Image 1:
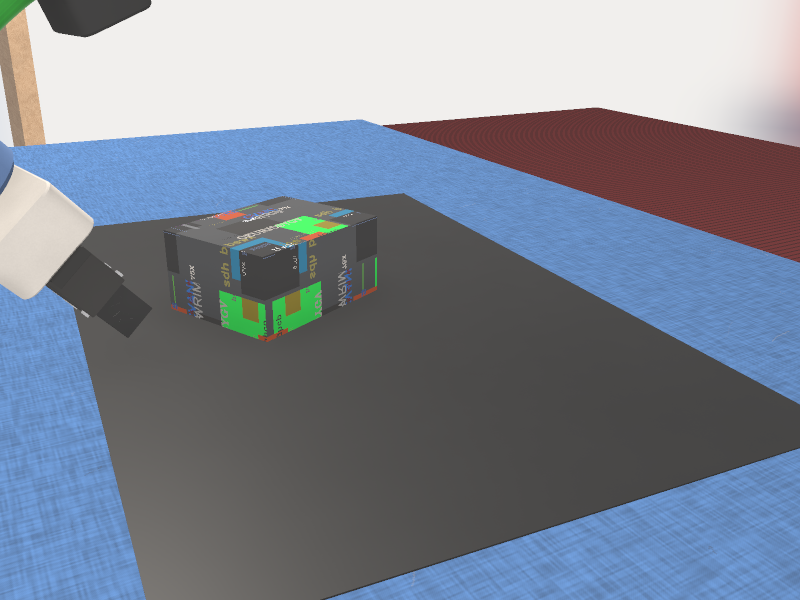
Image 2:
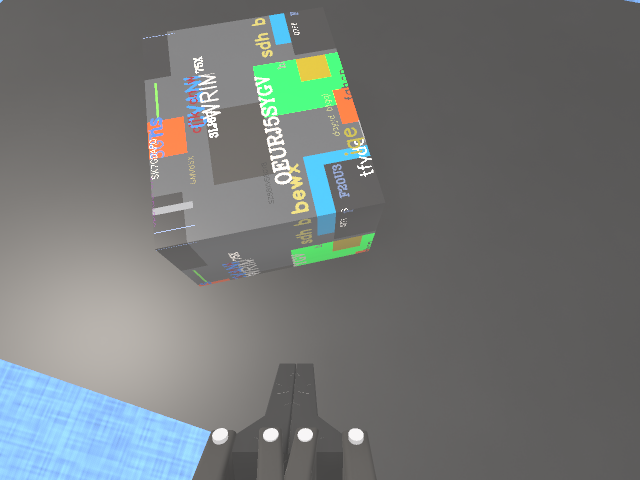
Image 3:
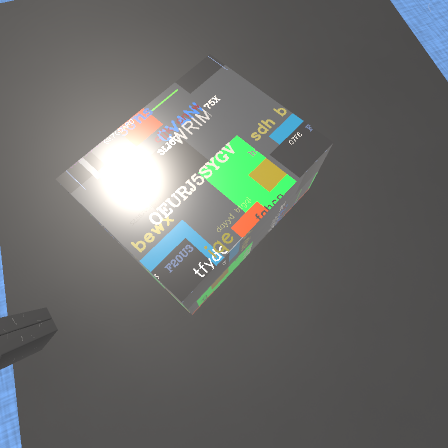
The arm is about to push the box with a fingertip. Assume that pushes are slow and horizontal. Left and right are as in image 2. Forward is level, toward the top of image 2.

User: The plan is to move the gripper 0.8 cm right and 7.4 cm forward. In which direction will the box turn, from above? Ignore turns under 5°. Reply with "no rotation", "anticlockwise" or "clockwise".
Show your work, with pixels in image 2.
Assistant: The push goes from [296, 385] to [317, 218].
In image 2, it goes mostly up.
The center of mass is at [260, 148]. Projected to the push's height, it's at [262, 154].
The push's line passes right of the center of mass.
Pushing up, right of the center of mass, turns it counterclockwise.
Answer: anticlockwise
